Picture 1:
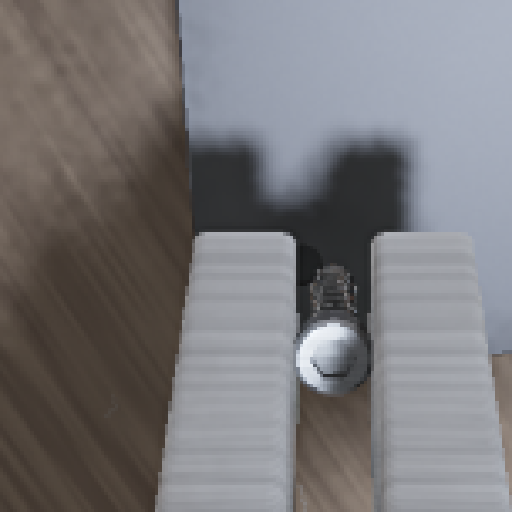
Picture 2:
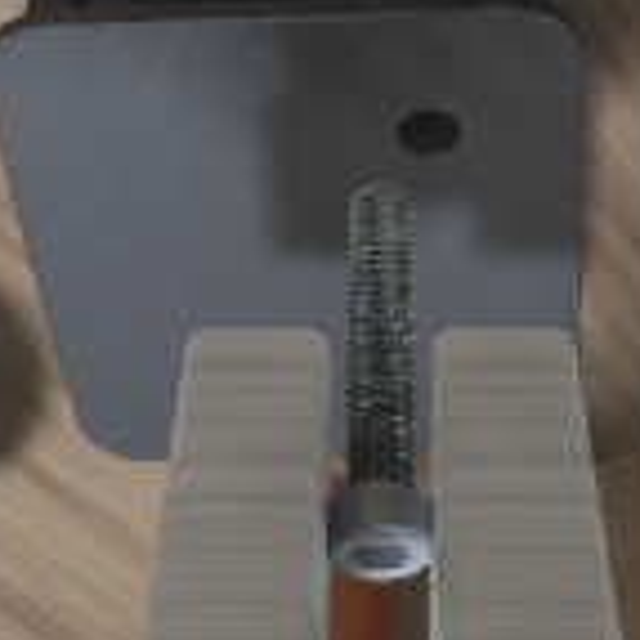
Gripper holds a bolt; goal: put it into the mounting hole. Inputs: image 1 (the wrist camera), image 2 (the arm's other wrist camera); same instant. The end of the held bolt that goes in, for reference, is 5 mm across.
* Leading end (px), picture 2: [380, 202]
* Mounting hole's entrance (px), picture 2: [428, 133]
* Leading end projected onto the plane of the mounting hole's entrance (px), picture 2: [380, 133]
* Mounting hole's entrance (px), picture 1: [301, 265]
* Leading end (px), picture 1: [333, 284]
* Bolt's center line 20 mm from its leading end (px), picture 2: [380, 423]
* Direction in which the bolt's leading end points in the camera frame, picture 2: [0.00, -0.75, 0.66]
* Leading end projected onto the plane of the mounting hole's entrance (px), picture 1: [333, 265]
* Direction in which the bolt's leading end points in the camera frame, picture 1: [0.00, -0.06, 1.00]
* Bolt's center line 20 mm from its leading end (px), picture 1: [333, 330]

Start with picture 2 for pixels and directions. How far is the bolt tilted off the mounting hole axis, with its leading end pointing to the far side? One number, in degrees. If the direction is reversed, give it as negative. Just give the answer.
-4.3

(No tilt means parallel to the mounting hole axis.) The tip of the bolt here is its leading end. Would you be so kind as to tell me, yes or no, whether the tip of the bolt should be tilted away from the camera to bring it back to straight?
Yes
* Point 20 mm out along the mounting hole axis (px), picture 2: [433, 327]

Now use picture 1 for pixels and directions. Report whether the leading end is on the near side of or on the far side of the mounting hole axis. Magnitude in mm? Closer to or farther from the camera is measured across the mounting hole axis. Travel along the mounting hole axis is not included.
0.2 mm to the near side
